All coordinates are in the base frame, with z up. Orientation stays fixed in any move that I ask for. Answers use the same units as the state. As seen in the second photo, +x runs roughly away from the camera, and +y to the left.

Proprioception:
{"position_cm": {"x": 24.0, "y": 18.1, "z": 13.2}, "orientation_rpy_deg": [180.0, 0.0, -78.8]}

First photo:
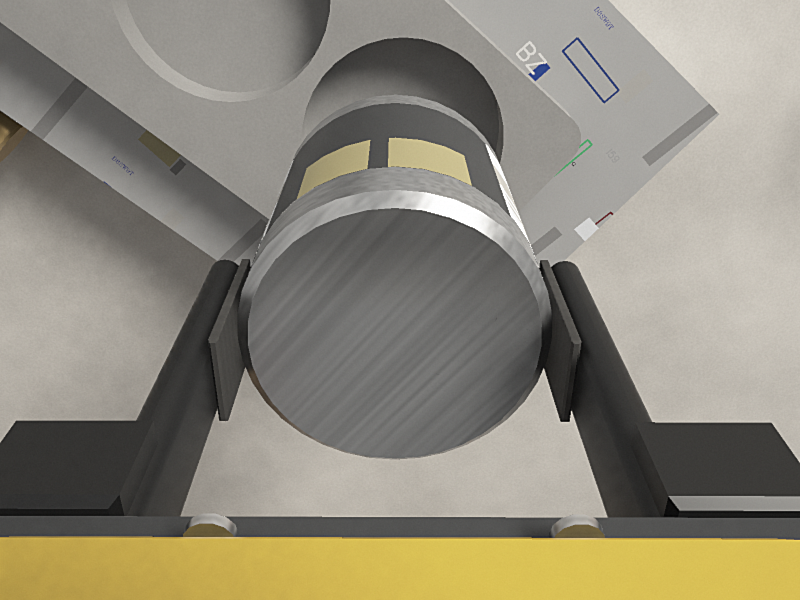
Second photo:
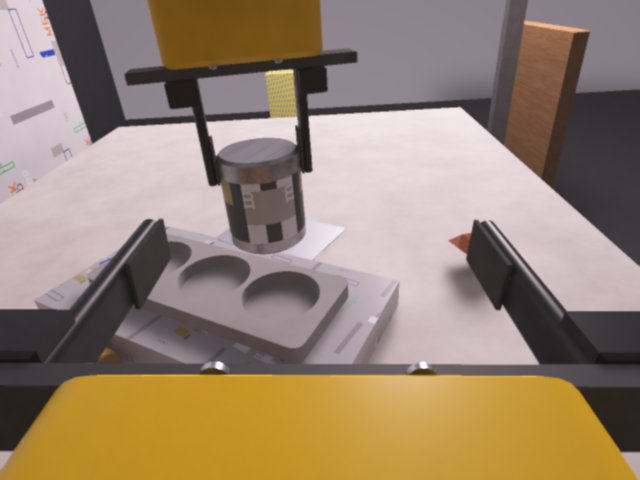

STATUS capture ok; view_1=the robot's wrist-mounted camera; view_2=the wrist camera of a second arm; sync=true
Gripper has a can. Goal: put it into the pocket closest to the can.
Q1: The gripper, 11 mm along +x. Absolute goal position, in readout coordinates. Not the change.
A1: {"x": 25.1, "y": 18.1, "z": 13.2}
